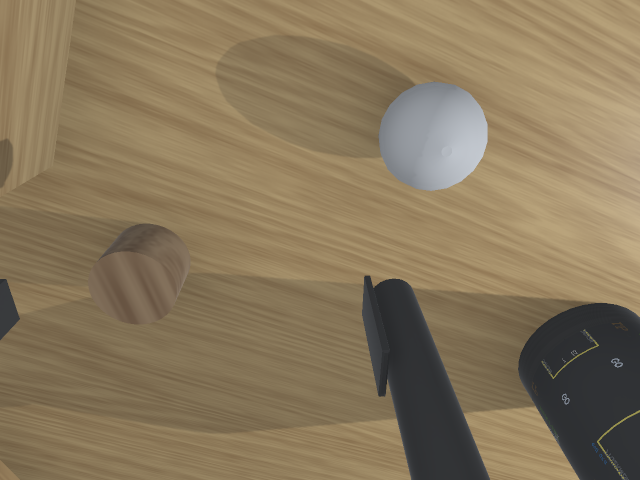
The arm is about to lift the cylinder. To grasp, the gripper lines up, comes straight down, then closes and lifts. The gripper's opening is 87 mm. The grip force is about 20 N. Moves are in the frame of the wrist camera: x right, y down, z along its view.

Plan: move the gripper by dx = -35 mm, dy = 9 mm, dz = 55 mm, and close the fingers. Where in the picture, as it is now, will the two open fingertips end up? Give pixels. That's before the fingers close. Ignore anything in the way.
(19, 305) and (256, 302)

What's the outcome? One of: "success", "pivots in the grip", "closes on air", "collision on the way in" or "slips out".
closes on air

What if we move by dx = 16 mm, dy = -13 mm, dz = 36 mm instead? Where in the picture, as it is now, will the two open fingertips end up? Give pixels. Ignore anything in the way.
(138, 246) and (401, 244)

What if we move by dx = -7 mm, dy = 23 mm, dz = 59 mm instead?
(101, 339) and (331, 336)

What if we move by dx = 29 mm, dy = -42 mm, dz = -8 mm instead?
(115, 120) and (486, 121)

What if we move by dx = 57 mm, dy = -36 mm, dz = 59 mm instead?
(270, 184) and (496, 183)

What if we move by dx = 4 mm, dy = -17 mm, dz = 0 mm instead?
(30, 232) and (378, 230)

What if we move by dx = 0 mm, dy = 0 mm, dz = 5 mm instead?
(27, 296) and (361, 292)
